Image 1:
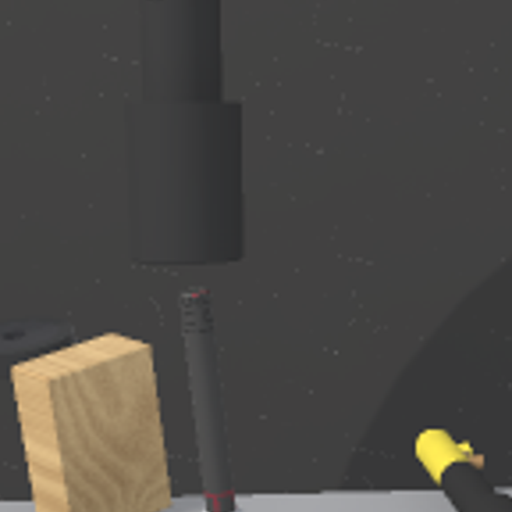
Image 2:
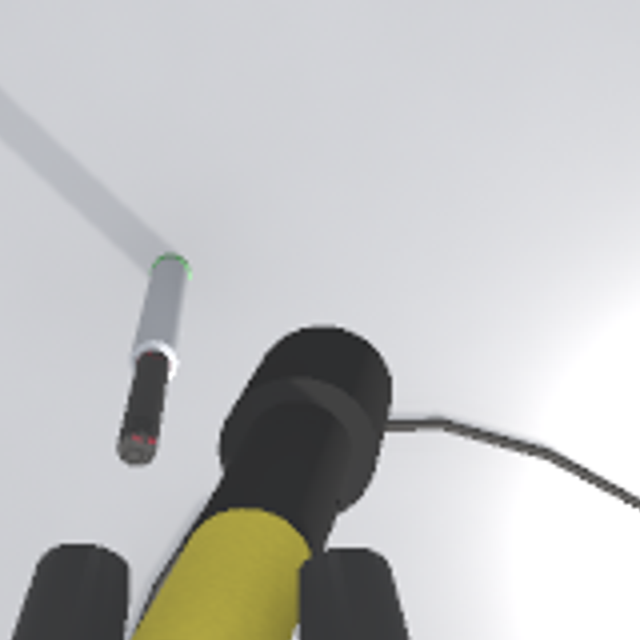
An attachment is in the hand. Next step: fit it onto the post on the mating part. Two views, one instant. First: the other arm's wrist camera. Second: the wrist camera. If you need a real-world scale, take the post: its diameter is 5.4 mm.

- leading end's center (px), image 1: [187, 258]
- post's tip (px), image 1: [194, 290]
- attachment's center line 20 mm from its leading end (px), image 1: [183, 121]
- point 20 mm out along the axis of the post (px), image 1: [179, 172]
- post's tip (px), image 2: [136, 449]
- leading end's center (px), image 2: [323, 391]
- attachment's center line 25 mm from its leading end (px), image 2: [294, 458]
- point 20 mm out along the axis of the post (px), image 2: [125, 504]
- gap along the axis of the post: 1.2 cm
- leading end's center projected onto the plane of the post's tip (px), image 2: [316, 363]
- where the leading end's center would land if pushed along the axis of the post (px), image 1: [197, 337]

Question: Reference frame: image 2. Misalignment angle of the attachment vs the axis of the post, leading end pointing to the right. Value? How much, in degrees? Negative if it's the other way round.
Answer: 11

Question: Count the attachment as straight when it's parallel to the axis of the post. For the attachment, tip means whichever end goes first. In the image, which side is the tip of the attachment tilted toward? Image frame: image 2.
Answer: Right

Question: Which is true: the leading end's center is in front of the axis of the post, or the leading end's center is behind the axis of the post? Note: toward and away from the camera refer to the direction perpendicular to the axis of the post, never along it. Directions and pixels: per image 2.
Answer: in front

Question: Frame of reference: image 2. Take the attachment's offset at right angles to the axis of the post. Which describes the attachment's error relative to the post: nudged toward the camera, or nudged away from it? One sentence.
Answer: It's nudged toward the camera.
